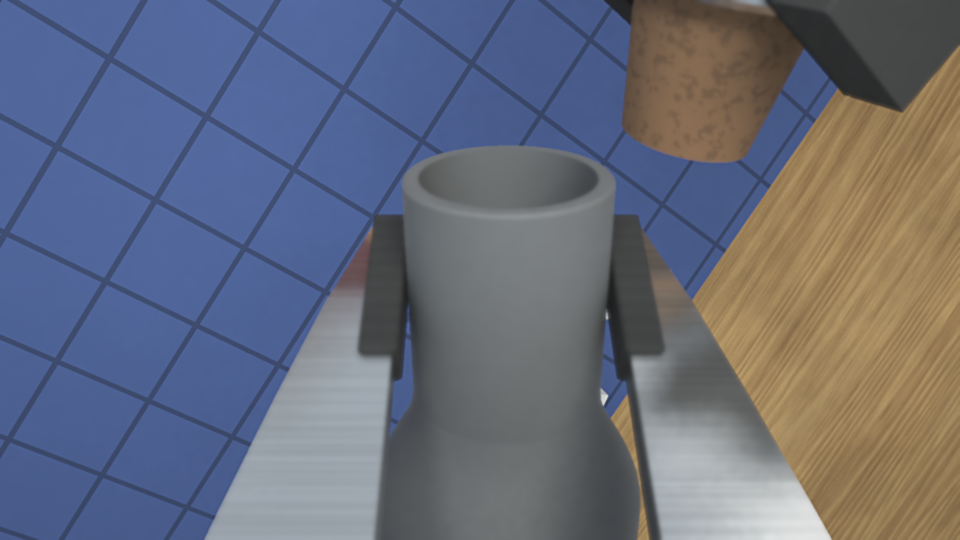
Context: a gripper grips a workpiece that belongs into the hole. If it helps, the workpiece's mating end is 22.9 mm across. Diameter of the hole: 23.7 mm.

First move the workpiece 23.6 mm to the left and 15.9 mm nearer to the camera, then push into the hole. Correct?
Not yet. Swing the workpiece's rear end 9.3° to the left and 4.5° further from the camera, pivoting on its leading end. Then make that move, and slide it straight in.
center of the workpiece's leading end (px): (684, 135)
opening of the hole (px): (508, 175)
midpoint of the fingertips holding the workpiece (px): (709, 26)
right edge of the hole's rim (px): (598, 179)
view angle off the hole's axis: 70.9°
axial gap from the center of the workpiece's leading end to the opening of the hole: 1.7 mm
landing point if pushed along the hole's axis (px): (682, 147)
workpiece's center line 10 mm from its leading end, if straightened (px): (692, 65)
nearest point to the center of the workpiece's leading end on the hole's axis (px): (508, 163)
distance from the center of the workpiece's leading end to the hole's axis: 28.4 mm
